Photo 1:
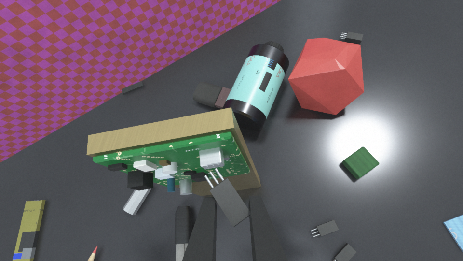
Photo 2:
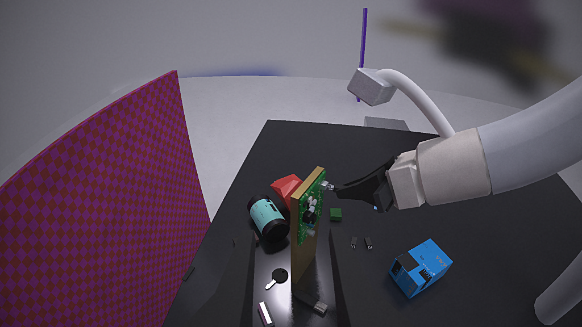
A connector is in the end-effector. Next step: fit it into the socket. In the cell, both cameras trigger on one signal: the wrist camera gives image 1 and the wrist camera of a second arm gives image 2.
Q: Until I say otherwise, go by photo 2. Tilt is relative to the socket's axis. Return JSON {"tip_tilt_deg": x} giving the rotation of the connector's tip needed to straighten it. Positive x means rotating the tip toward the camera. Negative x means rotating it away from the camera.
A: {"tip_tilt_deg": -27}
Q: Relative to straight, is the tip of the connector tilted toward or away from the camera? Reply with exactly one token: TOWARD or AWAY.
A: TOWARD
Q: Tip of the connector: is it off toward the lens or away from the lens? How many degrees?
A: Toward the lens, 27°
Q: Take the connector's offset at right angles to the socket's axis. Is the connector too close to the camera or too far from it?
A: Too close
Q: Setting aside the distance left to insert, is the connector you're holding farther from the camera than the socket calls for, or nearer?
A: Nearer
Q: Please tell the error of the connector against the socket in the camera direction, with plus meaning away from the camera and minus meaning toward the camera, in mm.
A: -1.3 mm
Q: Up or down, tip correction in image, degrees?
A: Up 8°
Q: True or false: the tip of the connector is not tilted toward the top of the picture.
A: True
